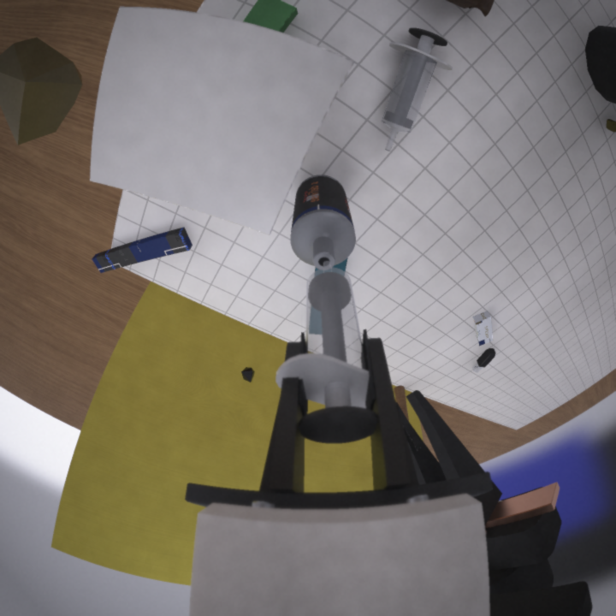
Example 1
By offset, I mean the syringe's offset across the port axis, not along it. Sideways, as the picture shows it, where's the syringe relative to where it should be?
Too far right
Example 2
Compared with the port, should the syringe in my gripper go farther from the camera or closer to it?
It should go farther from the camera.
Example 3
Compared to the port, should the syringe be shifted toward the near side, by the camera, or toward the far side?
Toward the far side, 1.5 mm.
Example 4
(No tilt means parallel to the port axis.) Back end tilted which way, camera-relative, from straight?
Toward the camera.
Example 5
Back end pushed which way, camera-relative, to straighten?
Away from the camera.
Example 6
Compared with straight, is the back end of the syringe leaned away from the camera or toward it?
Toward the camera
